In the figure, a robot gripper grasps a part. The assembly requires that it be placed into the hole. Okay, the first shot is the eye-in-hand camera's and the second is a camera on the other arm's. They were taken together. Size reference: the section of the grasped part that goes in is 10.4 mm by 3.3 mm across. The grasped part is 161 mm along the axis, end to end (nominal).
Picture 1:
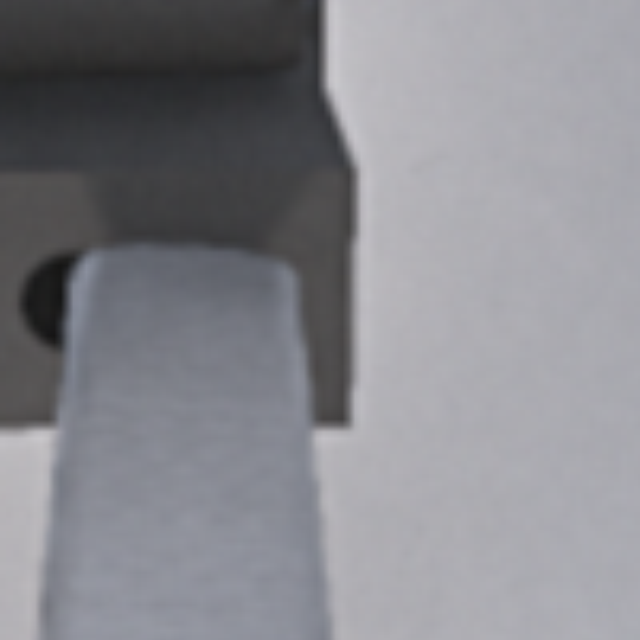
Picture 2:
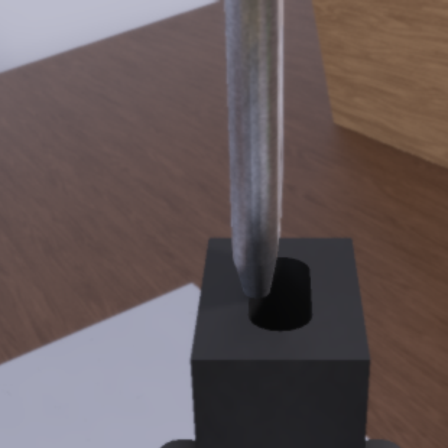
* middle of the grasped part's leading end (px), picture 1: (186, 267)
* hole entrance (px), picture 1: (147, 301)
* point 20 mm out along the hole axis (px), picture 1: (165, 423)
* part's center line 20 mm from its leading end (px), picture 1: (185, 387)
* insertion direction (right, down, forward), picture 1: [-0.05, -0.39, 0.92]
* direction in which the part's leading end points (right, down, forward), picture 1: [-0.01, -0.39, 0.92]
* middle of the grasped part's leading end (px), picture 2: (258, 277)
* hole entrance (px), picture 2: (280, 291)
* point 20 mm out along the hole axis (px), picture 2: (280, 24)
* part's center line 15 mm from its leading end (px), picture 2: (256, 90)
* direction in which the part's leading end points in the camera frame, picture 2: [0.00, 0.82, 0.57]
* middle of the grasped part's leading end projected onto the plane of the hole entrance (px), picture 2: (258, 280)
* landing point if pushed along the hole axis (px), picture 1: (185, 266)

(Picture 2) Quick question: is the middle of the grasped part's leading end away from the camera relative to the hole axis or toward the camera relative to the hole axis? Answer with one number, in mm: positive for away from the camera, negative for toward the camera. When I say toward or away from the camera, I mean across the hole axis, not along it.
1.8

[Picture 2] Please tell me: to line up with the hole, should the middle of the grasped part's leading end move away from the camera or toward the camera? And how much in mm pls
1.8 mm toward

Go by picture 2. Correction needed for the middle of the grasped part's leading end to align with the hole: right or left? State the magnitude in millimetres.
1.7 mm right

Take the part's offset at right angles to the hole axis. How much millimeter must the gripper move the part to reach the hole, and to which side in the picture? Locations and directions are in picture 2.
1.7 mm to the right

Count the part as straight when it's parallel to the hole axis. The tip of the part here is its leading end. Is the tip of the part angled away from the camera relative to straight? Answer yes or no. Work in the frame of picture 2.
yes

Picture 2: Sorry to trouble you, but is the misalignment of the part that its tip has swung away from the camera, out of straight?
Yes
